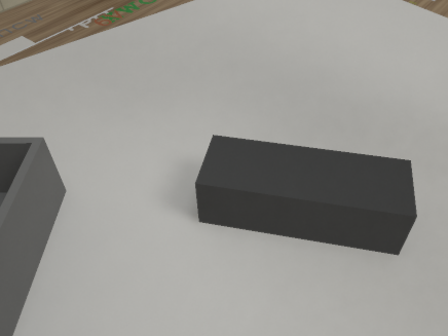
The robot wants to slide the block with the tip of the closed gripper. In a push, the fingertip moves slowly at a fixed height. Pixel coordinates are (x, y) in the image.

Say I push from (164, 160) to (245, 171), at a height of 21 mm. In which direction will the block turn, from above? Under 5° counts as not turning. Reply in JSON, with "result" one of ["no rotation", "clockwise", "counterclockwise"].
{"result": "no rotation"}
